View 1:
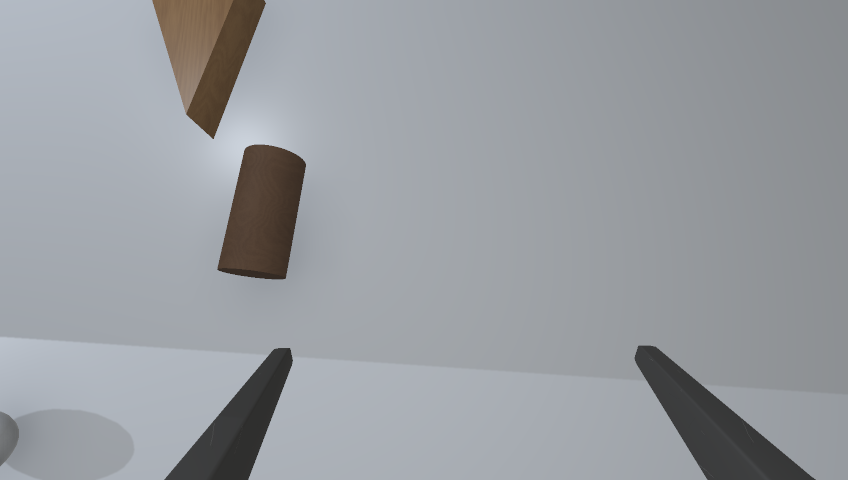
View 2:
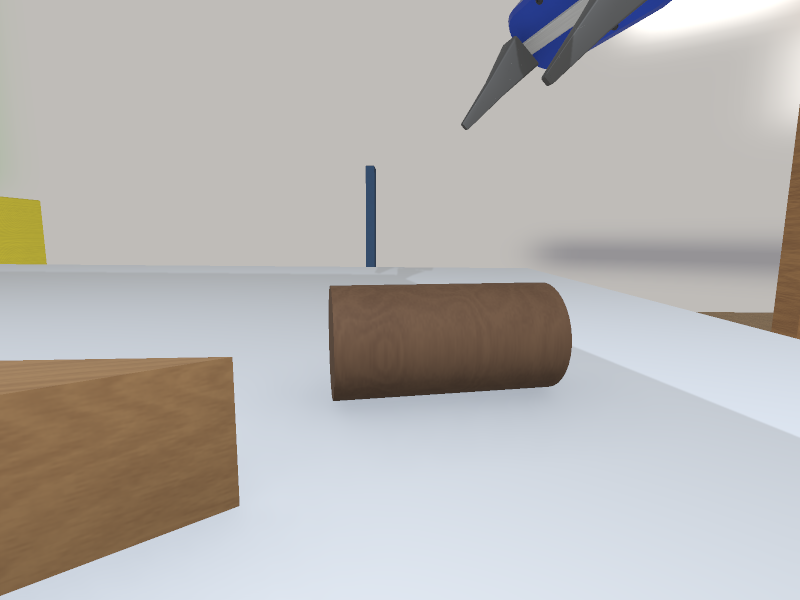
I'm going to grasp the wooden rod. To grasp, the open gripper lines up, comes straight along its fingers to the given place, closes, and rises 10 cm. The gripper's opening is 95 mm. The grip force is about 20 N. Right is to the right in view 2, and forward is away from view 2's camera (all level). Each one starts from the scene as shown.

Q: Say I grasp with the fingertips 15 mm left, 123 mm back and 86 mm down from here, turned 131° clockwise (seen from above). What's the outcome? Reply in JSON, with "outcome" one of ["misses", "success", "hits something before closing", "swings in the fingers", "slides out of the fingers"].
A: {"outcome": "misses"}

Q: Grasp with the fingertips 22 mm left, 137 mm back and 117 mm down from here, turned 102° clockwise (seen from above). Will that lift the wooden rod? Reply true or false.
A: false

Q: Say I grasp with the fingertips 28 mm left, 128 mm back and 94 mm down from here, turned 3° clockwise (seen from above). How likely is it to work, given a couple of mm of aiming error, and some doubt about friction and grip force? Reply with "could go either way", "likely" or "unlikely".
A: unlikely

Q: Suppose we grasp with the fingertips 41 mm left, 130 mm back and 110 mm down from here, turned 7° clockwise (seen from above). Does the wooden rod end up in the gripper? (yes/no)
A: yes

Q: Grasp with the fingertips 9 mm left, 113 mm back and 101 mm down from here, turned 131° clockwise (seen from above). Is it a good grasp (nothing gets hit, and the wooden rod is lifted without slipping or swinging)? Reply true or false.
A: false

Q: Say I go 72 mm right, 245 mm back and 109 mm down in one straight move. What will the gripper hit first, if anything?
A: Nothing

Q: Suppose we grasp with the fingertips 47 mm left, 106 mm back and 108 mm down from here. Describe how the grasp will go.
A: It's held firmly, and lifts cleanly.

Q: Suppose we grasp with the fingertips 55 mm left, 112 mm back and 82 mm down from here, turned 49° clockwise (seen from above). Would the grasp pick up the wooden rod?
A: No
